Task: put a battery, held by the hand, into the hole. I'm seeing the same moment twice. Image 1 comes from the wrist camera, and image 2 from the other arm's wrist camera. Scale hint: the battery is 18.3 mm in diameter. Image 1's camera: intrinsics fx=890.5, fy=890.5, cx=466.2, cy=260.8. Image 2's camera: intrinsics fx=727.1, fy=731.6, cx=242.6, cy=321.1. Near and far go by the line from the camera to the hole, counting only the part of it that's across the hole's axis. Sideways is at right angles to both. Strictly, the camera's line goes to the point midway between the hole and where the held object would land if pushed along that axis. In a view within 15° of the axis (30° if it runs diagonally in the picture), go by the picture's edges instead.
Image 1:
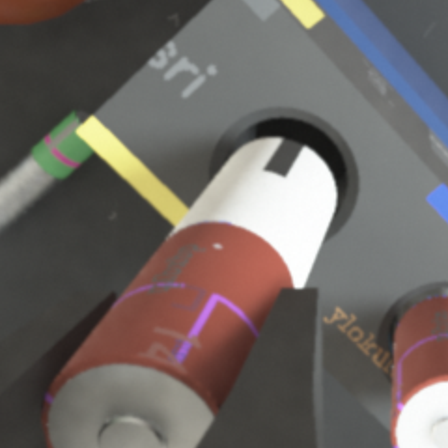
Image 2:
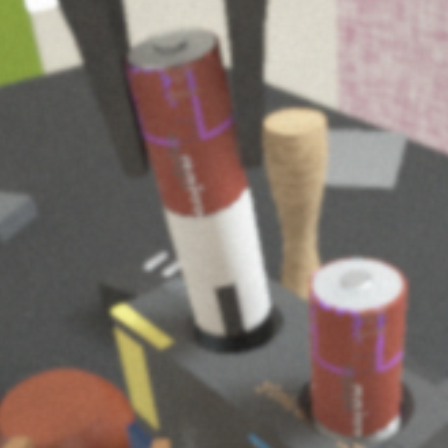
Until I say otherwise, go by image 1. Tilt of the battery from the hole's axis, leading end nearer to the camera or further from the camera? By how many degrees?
nearer, 7.5°
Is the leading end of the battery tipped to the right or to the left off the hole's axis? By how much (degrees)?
right, 0.8°
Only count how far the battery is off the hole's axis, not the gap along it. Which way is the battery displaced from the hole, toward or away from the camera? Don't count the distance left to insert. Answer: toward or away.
away
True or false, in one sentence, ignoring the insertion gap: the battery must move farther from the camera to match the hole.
False, it must not move farther from the camera.
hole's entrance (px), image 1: (284,181)
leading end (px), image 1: (279,191)
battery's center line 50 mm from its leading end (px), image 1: (184,355)
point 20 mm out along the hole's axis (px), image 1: (266,215)
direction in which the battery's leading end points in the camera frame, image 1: [0.02, -0.43, 0.90]
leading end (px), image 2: (231,309)
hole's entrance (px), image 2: (234,323)
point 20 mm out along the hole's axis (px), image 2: (226,254)
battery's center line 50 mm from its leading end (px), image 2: (188,122)
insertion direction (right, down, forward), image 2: [0.08, 0.80, 0.59]
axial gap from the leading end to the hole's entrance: 5 mm
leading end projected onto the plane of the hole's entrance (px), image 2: (233,324)
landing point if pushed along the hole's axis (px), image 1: (283,184)
